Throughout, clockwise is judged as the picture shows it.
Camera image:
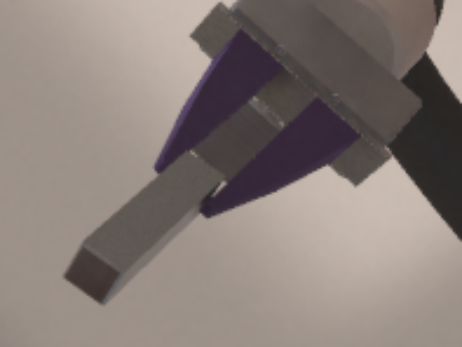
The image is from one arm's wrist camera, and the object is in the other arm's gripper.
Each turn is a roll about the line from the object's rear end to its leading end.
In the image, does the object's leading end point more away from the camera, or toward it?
toward
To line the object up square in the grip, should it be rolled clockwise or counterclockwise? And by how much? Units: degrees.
11 deg clockwise
